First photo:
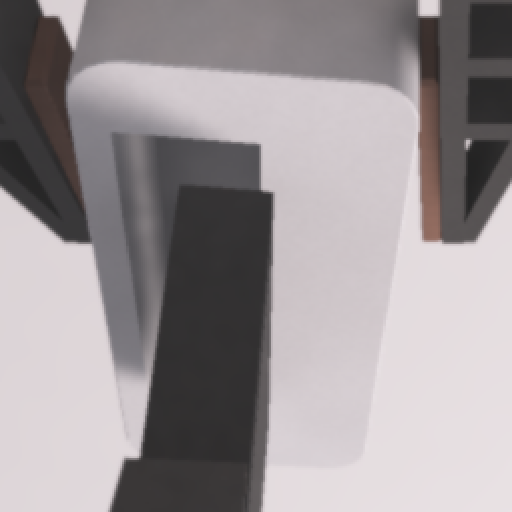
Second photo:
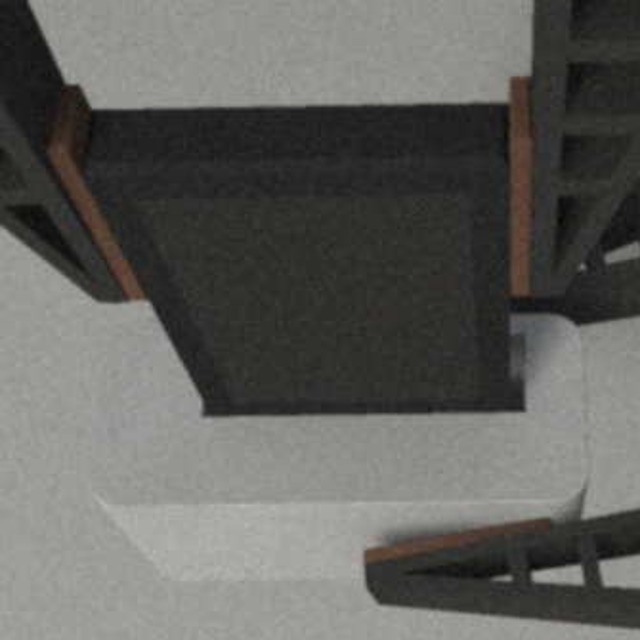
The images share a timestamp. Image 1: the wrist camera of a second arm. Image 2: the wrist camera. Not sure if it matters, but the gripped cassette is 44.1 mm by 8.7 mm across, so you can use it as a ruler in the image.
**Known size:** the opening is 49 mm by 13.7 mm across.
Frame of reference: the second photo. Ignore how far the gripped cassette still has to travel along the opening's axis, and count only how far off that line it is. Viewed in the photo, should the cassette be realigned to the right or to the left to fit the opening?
Right
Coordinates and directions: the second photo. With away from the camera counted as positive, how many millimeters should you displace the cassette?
3.8 mm
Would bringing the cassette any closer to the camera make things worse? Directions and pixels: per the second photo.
Yes
